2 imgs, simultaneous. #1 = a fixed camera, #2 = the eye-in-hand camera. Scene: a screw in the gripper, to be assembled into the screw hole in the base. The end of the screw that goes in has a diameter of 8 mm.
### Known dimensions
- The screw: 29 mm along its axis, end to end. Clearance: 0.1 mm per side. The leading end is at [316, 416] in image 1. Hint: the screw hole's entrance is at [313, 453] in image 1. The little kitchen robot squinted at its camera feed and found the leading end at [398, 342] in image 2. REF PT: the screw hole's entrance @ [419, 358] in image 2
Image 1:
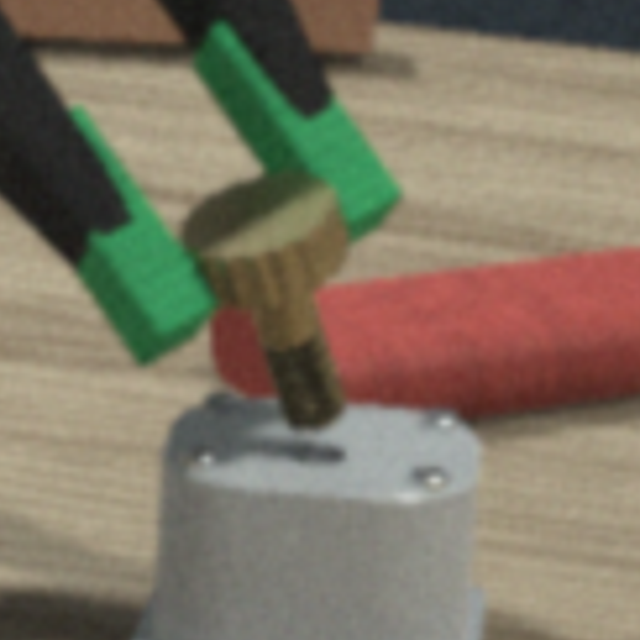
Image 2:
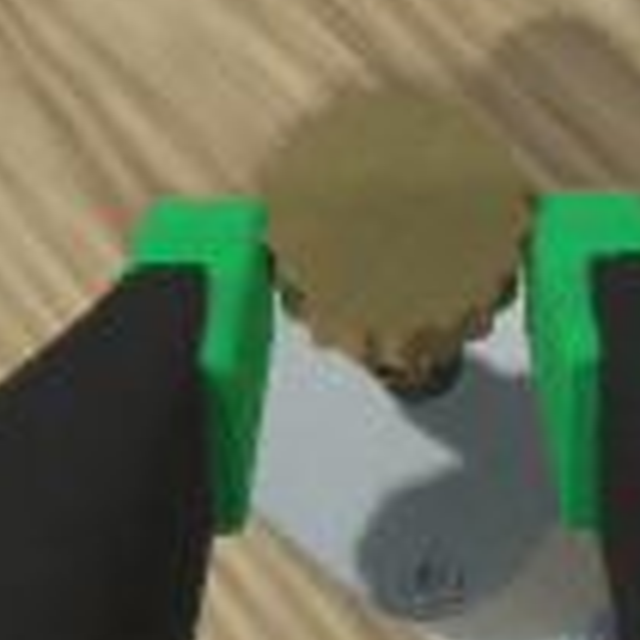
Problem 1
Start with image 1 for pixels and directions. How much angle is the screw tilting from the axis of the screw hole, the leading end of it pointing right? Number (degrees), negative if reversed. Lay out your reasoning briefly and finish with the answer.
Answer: Leading end at [316, 416]
20 mm back along its center line: [275, 277]
If it were straight, that would be at [325, 258]
The difference has a component of 48.8 px left
At about 8.41 px/mm, that's 48.8 / 8.41 = 5.8 mm
Its rear end leans asin(5.8 / 20) = 17° that way, so its leading end points right
=> 17
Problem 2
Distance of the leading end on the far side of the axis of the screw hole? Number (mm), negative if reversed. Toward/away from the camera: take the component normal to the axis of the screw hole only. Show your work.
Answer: Image 1: leading end at [316, 416], screw hole at [313, 453]
Image 2: leading end at [398, 342], screw hole at [419, 358]
Let g be the gap along the axis, d the offset away from image 1's camera, and s the offset to the right in image 1
s ≈ 0.0 mm
In image 1 it looks 4.5 mm out along the axis: 0.94 g + 0.34 d = 4.5
In image 2 it looks 0.0 mm across the axis (down is positive): 1.0 d + 0.09 s = 0.0
Solving: g = 4.8 mm, d = 0.0 mm
=> 0.0
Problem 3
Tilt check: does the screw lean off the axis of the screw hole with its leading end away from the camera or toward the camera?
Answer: Away
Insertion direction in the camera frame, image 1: [-0.06, 0.94, 0.33]
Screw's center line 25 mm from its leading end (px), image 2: [395, 228]
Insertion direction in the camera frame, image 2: [0.39, 0.35, 0.85]
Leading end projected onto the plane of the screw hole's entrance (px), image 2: [419, 357]
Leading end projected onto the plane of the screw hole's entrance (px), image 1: [313, 453]
